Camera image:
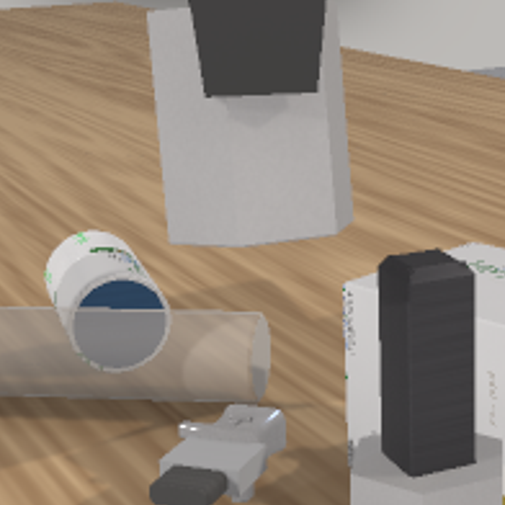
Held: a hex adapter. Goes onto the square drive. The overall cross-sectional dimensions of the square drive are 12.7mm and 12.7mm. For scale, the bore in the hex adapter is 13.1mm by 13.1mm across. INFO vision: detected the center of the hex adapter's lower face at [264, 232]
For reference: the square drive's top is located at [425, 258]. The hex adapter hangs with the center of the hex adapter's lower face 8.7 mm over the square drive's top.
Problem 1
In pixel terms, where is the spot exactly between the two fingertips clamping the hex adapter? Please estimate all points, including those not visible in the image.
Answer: [254, 78]
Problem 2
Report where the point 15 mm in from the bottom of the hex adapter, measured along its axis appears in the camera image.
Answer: [255, 136]
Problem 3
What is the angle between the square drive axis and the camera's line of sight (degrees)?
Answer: 74
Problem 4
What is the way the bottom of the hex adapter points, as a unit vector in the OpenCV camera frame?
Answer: [0.07, 0.99, 0.13]
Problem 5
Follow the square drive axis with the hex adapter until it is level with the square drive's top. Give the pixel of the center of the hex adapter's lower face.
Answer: [266, 286]
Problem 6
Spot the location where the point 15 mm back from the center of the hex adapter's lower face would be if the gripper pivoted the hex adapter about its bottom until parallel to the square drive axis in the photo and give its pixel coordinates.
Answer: [259, 137]
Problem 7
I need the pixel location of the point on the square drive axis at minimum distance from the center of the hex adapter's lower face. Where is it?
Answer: [424, 207]
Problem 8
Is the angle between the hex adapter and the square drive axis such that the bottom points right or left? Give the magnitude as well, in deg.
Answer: 3° right
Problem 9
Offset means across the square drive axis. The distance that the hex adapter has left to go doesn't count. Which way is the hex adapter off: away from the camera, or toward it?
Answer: toward
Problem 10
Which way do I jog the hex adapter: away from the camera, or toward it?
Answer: away
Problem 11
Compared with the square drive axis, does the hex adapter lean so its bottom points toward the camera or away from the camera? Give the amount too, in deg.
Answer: 7° toward
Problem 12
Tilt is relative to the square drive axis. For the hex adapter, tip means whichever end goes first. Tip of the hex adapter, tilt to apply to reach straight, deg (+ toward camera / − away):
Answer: -7°
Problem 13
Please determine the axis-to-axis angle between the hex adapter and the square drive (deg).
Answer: 8
